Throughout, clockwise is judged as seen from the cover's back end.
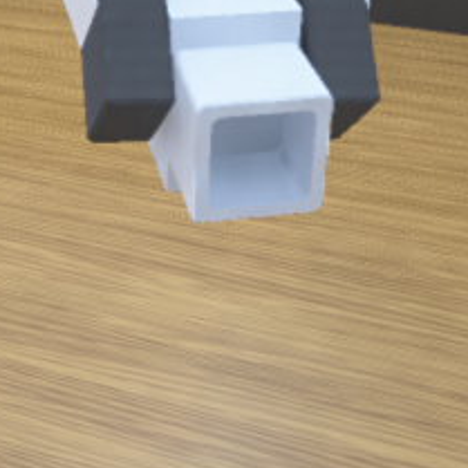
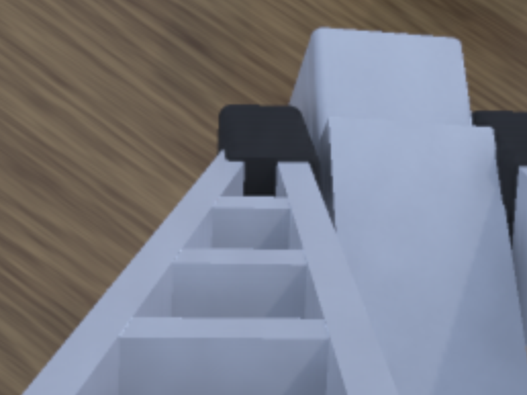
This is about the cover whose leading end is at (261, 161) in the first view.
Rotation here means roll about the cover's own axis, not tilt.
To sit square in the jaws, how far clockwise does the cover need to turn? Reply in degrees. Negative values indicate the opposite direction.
-5

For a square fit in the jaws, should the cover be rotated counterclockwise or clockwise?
Counterclockwise
